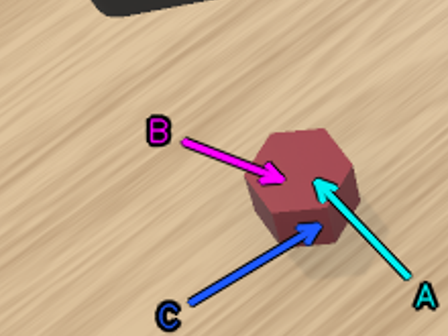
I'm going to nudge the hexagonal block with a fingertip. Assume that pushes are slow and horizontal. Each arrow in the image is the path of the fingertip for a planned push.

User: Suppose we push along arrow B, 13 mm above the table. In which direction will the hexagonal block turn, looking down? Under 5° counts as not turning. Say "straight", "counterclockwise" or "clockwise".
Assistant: straight

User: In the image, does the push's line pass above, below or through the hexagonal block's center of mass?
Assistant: Through it

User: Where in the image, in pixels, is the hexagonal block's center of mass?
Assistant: (303, 188)
